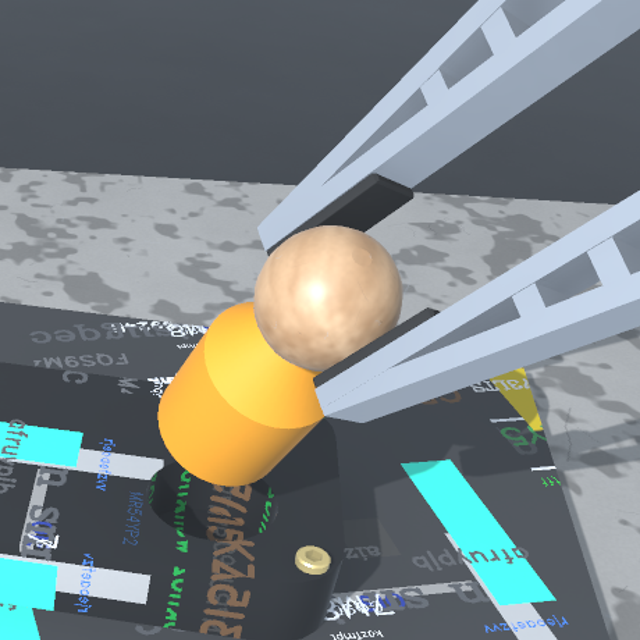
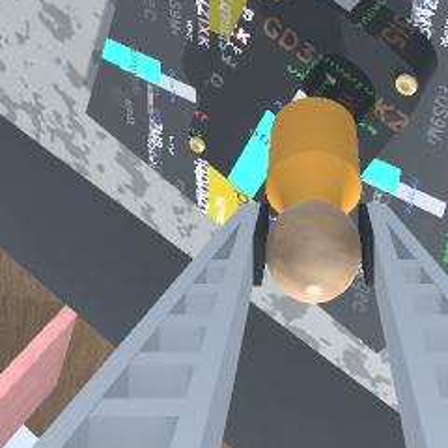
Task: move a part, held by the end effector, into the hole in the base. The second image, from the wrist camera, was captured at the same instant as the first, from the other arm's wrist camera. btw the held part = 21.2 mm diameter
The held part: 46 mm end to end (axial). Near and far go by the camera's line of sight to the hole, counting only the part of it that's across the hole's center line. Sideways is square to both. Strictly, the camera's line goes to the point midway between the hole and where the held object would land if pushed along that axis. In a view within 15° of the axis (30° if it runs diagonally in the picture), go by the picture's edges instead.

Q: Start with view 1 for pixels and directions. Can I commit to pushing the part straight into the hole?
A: No. Tilt the part's rear end 16.5° left and 23.0° away from the camera, pivoting on its leading end. Shift the part 1.0 mm right and 1.6 mm away from the camera. Then guide it straight in.
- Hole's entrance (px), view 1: (212, 498)
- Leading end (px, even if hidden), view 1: (219, 427)
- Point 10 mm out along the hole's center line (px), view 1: (221, 450)
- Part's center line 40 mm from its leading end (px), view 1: (337, 286)
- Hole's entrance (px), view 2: (338, 90)
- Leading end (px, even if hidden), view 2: (313, 130)
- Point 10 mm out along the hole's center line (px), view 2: (320, 111)
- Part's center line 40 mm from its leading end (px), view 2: (313, 261)
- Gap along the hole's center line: 15.6 mm
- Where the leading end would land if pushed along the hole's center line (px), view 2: (340, 96)
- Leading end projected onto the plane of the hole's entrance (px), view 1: (205, 502)
